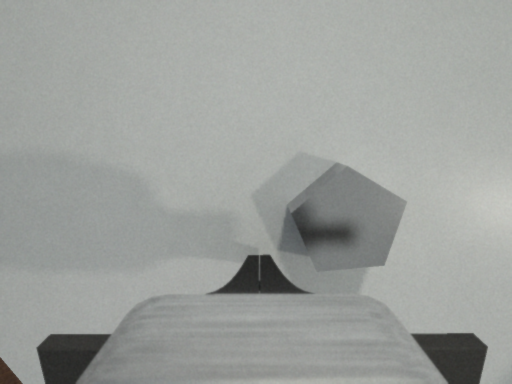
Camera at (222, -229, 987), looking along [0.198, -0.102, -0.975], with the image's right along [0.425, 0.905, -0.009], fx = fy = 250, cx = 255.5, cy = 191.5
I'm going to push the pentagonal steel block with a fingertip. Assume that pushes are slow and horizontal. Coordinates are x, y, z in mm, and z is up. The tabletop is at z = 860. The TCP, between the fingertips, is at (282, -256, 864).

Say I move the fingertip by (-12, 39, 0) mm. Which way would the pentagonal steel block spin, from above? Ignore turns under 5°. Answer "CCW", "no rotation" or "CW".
CW
